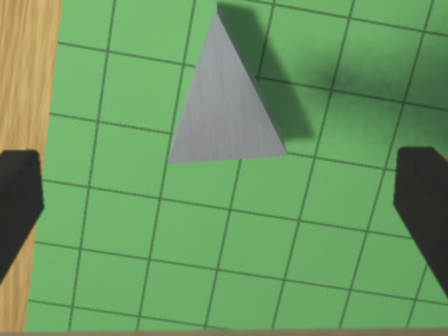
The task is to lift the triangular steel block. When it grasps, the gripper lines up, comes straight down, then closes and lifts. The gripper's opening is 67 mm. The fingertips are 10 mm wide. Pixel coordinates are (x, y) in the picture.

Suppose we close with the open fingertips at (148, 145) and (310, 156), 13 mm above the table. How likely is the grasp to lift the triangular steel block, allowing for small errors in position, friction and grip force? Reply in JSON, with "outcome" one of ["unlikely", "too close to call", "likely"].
{"outcome": "too close to call"}
